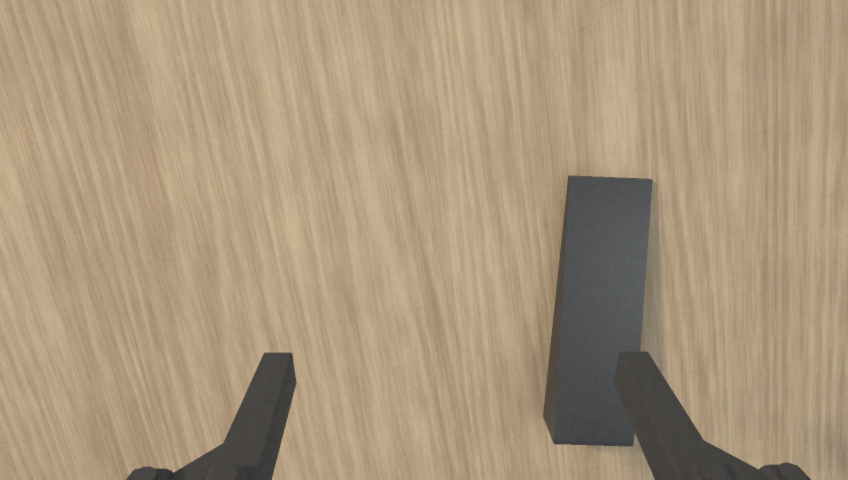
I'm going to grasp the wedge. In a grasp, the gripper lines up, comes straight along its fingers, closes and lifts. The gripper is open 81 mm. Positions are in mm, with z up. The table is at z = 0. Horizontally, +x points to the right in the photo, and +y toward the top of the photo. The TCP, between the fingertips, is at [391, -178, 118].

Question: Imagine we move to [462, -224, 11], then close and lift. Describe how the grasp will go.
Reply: It's held firmly, and lifts cleanly.

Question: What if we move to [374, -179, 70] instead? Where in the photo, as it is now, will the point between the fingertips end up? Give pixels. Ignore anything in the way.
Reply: [394, 305]
